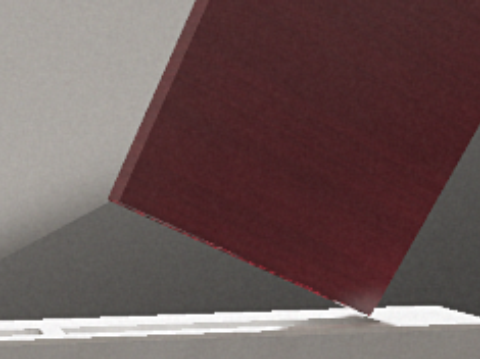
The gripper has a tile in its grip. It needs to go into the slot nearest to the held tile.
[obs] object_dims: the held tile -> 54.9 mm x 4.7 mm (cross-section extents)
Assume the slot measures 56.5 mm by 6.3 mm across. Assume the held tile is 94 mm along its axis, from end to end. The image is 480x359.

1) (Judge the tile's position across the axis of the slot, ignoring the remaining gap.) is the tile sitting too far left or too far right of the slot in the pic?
too far right
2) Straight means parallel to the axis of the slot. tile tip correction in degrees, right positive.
21.5
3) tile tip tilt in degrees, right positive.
-21.5
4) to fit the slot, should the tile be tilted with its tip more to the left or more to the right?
right
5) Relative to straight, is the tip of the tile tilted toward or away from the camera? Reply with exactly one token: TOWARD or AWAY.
TOWARD
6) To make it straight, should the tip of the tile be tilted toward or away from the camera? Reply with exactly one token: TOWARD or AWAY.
AWAY
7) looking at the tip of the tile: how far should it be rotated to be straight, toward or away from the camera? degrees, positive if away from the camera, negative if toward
+9.1°
